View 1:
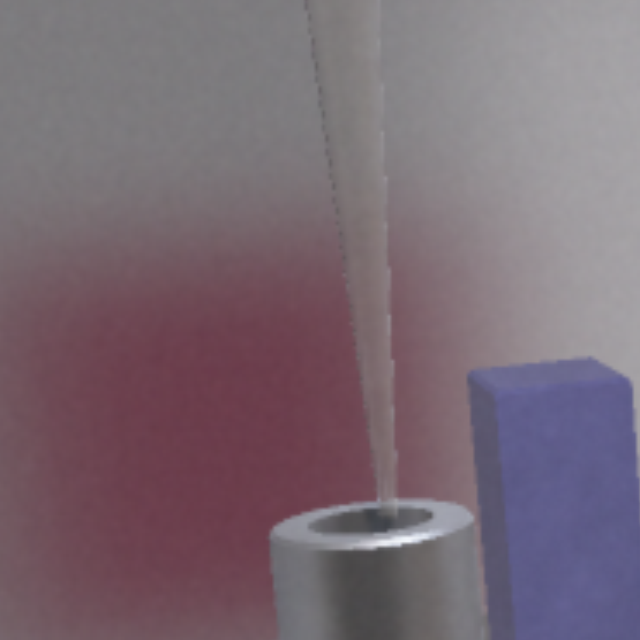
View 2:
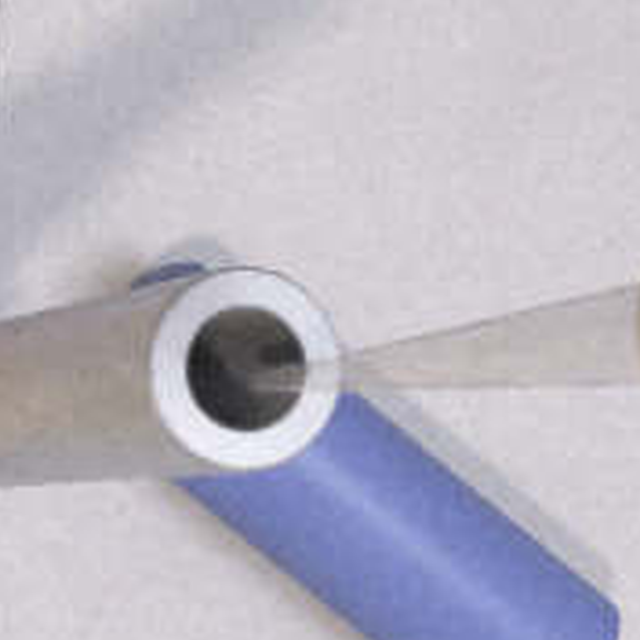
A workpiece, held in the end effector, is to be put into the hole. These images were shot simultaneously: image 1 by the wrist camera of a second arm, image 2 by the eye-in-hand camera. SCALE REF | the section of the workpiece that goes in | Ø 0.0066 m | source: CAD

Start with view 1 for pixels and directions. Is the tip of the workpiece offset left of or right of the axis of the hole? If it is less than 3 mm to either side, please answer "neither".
neither

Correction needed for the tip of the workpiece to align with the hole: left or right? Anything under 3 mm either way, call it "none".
none

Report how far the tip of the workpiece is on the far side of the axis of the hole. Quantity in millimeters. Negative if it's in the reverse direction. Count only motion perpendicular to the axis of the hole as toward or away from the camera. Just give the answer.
+0.4

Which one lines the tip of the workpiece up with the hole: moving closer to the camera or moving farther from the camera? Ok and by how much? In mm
closer, 0.4 mm

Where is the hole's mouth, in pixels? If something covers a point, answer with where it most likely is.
(371, 520)

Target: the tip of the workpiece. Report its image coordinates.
(388, 516)

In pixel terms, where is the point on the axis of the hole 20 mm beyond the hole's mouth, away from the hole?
(346, 255)

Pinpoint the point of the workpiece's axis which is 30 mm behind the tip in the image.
(352, 115)

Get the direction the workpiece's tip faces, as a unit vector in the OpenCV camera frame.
[0.07, 0.98, 0.18]

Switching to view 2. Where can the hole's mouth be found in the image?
(246, 369)

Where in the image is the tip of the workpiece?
(259, 383)

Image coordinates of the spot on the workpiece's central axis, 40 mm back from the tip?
(595, 340)

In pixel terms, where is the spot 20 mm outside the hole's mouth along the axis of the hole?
(393, 347)

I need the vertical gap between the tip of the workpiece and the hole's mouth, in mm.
0.2 mm

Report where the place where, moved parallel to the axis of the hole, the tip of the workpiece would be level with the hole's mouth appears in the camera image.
(257, 383)

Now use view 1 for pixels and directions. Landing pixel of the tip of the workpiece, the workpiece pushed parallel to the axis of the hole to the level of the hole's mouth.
(389, 518)

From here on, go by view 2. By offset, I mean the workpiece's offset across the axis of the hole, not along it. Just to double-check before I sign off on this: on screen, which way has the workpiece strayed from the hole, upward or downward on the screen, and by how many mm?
Downward, 1.2 mm

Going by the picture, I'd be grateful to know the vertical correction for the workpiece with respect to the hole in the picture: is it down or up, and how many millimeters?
Up, 1.2 mm
